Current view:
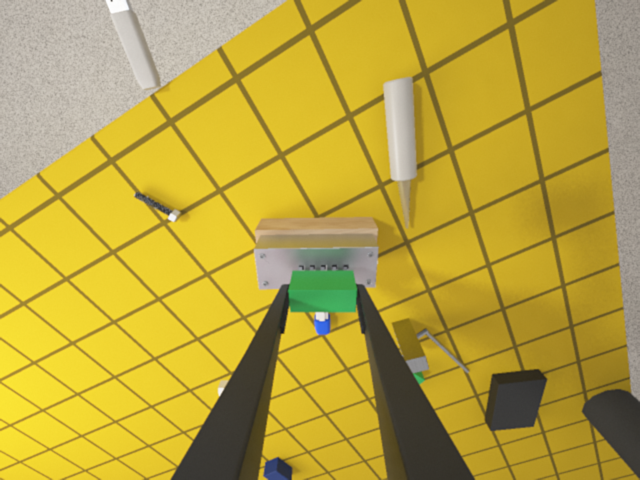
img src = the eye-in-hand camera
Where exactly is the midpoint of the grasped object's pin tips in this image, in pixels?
(322, 273)
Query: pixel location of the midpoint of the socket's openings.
(323, 272)
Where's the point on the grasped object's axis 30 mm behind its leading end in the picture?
(322, 299)
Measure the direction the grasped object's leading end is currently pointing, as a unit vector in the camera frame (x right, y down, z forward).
[0.00, -0.40, 0.92]
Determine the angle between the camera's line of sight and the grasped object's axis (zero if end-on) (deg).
32 degrees
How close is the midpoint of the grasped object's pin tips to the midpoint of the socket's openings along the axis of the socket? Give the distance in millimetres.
1.4 mm
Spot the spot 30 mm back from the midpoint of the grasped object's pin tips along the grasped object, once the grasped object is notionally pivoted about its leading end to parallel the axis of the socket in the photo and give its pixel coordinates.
(323, 299)
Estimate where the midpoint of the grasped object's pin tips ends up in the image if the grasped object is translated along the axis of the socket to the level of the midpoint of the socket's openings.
(322, 272)
